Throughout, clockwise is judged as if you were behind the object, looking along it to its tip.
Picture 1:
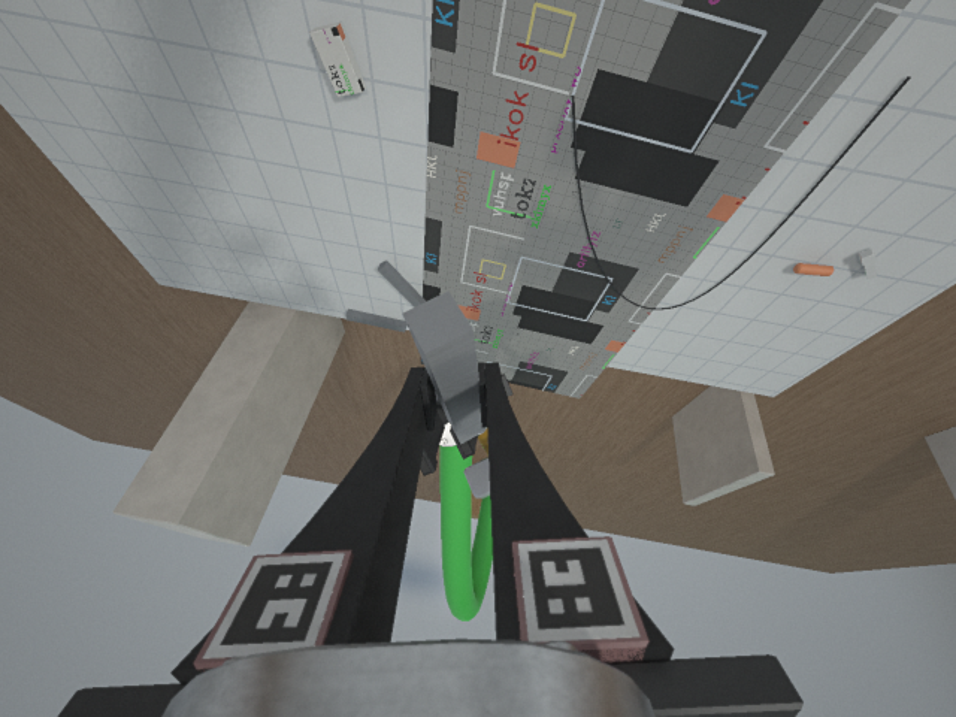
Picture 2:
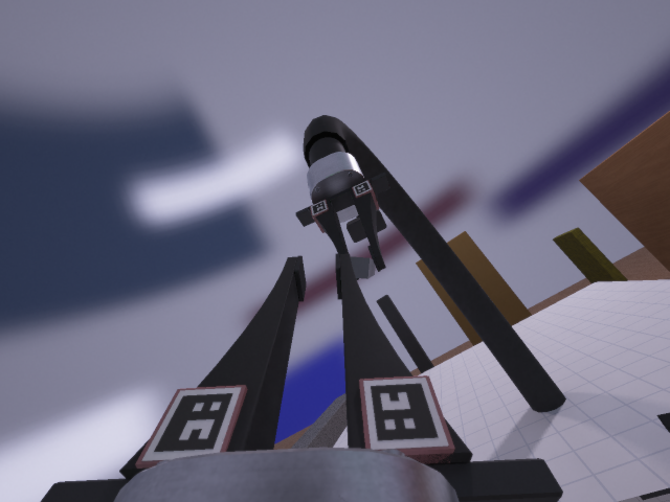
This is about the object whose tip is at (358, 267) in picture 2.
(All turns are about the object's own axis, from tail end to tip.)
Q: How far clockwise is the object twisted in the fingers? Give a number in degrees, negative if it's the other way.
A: -26
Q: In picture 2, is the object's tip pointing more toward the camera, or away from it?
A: toward
